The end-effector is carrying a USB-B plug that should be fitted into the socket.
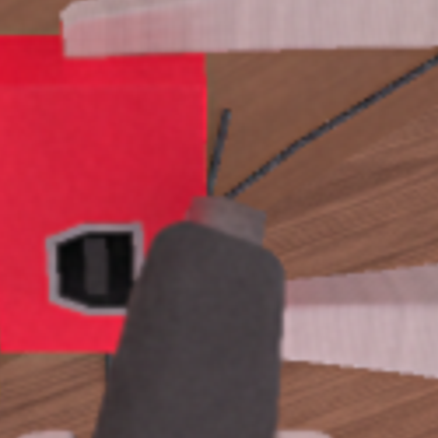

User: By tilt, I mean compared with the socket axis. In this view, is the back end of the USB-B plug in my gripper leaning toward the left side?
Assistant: Yes
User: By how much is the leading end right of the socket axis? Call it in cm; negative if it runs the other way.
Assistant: 1.22
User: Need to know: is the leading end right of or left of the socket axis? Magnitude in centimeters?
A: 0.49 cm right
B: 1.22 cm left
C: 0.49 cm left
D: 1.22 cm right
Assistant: D
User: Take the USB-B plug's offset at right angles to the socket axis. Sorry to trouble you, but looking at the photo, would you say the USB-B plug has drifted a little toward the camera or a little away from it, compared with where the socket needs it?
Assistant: toward
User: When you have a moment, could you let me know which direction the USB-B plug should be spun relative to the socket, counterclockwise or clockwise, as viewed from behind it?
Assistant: Counterclockwise
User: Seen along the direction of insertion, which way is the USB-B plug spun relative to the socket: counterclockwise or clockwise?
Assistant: It's spun clockwise.
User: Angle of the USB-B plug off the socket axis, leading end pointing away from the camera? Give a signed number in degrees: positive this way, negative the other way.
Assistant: 0
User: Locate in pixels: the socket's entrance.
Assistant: (95, 270)
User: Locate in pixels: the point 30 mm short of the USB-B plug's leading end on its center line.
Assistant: (189, 394)
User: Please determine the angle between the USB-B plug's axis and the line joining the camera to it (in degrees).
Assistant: 25°
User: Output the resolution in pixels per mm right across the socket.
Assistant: 9.7
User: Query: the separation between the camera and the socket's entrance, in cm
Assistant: 13.3 cm
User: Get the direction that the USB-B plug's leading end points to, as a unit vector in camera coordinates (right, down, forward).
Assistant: [0.09, -0.58, 0.81]
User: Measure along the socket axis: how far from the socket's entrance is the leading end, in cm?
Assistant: 0.28 cm
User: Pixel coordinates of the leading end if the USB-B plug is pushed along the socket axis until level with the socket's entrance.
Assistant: (216, 221)
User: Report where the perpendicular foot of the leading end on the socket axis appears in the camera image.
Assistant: (94, 283)
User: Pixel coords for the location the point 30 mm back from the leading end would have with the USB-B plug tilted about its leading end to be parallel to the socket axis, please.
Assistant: (228, 397)
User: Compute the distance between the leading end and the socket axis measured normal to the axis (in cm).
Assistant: 1.35 cm
